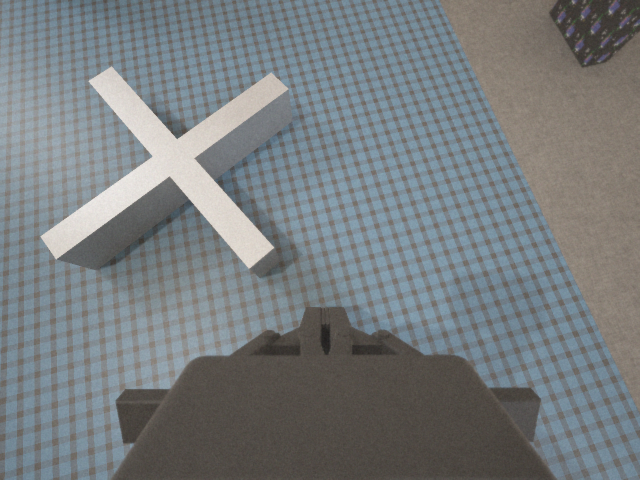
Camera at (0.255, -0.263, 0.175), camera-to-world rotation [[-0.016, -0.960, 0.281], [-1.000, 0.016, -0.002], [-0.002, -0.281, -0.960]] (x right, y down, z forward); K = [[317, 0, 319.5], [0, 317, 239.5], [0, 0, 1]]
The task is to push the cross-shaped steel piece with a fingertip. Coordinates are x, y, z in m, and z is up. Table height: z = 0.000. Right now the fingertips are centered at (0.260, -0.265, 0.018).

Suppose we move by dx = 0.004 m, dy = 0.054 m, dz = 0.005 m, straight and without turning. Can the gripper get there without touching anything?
Yes

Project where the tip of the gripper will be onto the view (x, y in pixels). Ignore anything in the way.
(208, 316)

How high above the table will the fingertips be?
0.024 m
